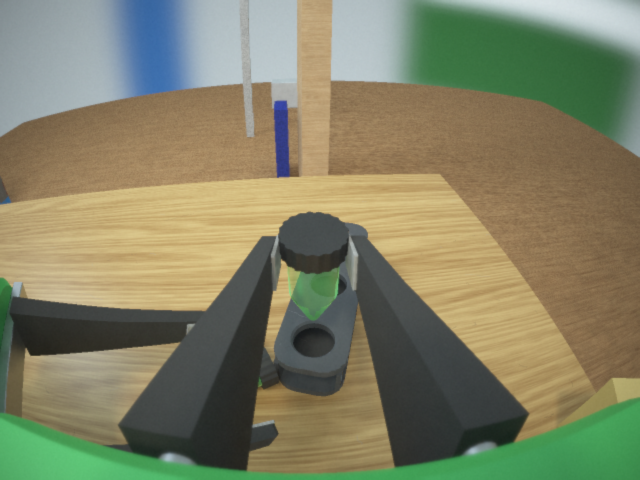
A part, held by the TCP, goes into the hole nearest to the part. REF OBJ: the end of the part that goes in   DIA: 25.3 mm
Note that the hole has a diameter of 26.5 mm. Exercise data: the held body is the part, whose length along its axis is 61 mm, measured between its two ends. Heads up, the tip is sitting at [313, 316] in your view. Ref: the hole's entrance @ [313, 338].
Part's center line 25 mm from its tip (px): [313, 286]
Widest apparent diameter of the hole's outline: 43 px
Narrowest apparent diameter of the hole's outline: 34 px
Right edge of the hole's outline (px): [335, 338]
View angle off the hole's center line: 35°
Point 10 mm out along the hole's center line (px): [313, 328]
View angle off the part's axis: 37°
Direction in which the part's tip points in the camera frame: [-0.01, 0.79, 0.61]
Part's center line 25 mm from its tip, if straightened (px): [313, 285]
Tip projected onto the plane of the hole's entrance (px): [313, 338]

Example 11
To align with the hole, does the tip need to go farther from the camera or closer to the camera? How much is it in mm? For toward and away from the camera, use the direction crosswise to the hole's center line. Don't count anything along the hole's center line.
0 mm

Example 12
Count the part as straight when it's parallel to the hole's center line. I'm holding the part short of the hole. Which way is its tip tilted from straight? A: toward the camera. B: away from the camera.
B

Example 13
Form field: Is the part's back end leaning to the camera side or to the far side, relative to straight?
The back end leans 2° to the camera side.
